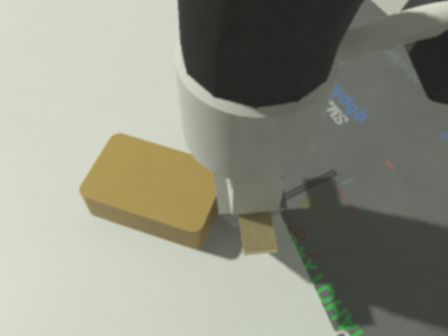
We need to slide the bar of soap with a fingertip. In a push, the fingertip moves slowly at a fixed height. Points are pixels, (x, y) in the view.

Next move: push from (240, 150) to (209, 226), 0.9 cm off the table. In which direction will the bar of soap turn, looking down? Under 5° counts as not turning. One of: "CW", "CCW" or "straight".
CW
